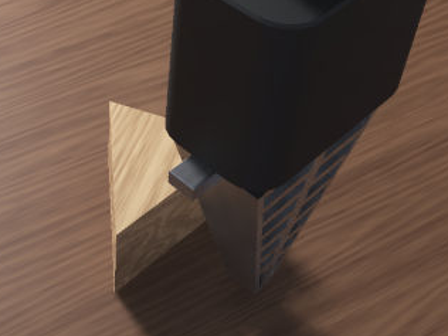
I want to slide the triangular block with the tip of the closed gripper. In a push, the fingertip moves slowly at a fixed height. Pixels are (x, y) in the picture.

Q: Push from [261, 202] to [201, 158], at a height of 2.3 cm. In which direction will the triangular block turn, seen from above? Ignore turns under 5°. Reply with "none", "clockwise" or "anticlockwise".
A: anticlockwise
